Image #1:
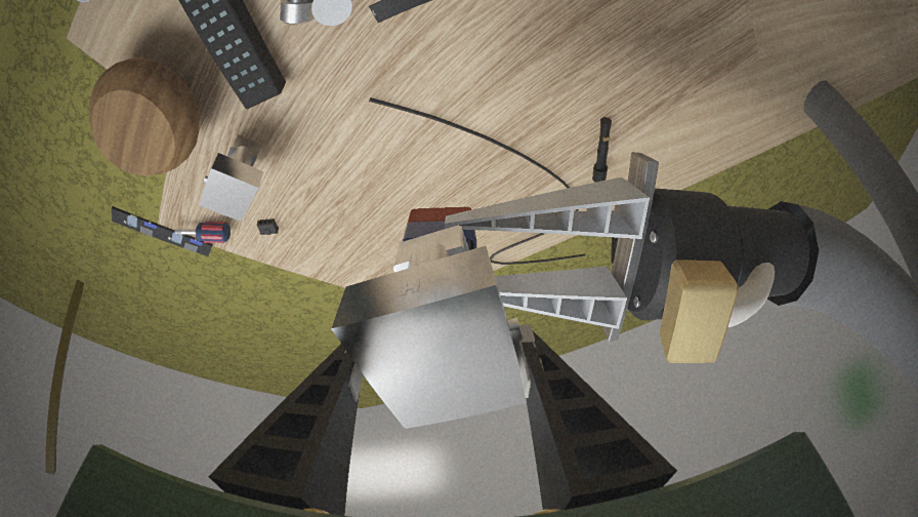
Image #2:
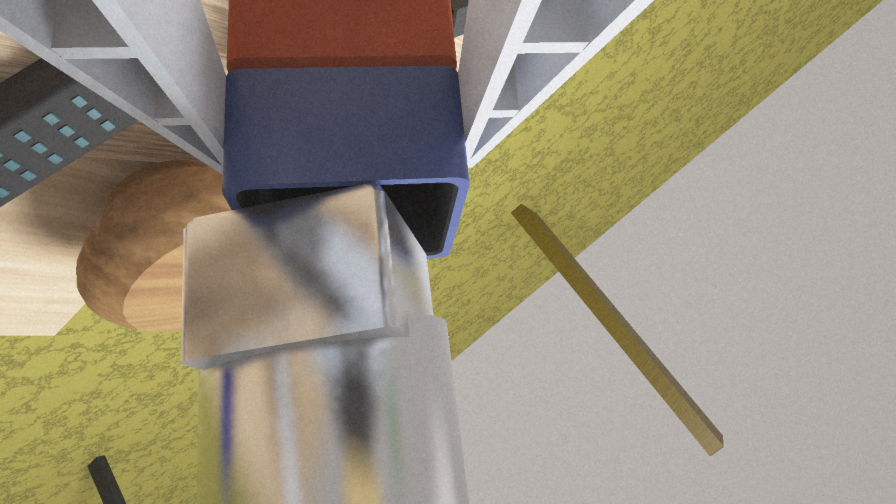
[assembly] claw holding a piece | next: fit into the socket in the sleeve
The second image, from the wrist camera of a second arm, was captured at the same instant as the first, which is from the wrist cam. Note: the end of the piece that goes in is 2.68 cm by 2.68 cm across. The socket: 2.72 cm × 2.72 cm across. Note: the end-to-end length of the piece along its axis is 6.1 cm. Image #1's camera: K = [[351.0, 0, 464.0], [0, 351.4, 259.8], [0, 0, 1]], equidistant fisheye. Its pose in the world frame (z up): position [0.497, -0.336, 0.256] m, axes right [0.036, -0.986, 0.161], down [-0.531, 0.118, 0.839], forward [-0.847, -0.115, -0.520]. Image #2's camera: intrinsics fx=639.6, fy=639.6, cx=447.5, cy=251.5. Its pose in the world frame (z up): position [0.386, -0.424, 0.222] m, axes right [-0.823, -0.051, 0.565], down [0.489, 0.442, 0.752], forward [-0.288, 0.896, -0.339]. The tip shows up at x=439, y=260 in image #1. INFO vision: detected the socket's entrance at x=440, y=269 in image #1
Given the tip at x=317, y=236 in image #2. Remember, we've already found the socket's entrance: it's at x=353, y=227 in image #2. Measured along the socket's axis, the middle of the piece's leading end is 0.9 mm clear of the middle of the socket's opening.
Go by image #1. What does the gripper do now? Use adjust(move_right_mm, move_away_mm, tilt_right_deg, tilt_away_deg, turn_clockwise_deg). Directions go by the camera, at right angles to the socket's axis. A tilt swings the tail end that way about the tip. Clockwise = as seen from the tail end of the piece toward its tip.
adjust(0.9, 5.1, -2, -2, 16)
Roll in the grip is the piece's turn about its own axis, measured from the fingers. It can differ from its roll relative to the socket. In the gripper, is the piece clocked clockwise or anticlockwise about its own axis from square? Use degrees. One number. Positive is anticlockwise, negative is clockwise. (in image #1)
16
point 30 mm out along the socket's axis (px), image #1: x=439, y=312
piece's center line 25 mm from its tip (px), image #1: x=439, y=296
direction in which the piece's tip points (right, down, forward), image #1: [-0.07, -0.51, 0.86]
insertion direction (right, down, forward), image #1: [-0.04, -0.48, 0.87]
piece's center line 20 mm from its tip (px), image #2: x=325, y=374
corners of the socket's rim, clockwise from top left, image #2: x=236, y=191, x=456, y=183, x=439, y=254, x=272, y=262
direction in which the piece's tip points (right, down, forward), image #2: [-0.12, -0.93, 0.35]
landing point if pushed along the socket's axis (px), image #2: x=317, y=230
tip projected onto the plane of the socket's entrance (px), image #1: x=439, y=259
